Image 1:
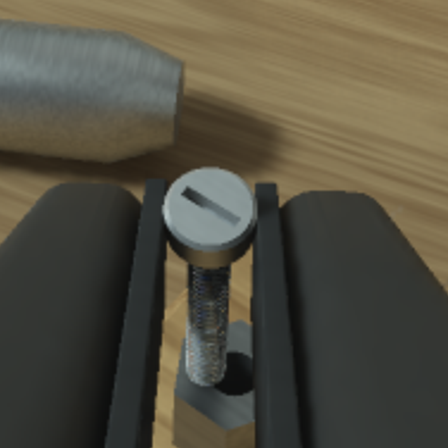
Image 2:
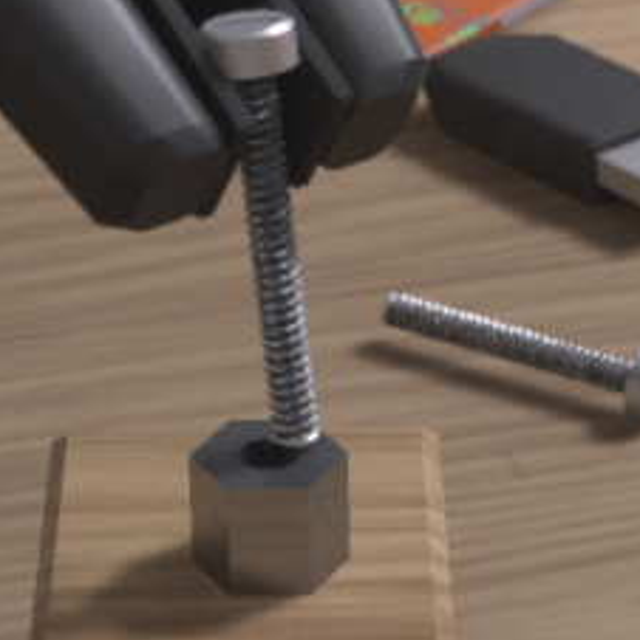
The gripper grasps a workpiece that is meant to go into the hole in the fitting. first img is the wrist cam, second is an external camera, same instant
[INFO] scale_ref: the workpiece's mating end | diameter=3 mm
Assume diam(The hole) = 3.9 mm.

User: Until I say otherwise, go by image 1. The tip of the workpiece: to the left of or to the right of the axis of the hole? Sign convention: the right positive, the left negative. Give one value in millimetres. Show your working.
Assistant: Bottom at (205, 368), hole at (234, 373)
Gap along the axis ≈ 0.4 mm
Pushed straight in, it lands at (205, 371)
Its miss has a component of 28.3 px to the left
Scale that way ≈ 13.26 px/mm
Offset = 28.3 / 13.26 = 2.1 mm
Final answer: -2.1
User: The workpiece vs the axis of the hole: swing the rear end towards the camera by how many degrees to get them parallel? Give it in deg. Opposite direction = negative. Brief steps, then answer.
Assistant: Bottom at (205, 368)
20 mm back along its center line: (209, 254)
If it were straight, that would be at (214, 208)
The difference has a component of 43.6 px nearer to the camera
At about 12.44 px/mm, that's 43.6 / 12.44 = 3.5 mm
Its rear end leans asin(3.5 / 20) = 10° that way, so its bottom points further from the camera
Final answer: -10
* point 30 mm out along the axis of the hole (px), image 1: (254, 114)
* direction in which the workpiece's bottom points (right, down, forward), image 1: [0.05, 0.52, 0.85]
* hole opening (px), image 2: (268, 454)
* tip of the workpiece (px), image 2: (296, 438)
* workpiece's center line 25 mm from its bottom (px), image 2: (248, 50)
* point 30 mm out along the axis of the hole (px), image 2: (255, 4)
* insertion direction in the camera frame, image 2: [-0.01, 0.88, 0.48]
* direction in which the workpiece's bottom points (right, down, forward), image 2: [0.09, 0.93, 0.35]
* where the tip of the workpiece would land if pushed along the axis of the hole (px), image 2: (296, 443)
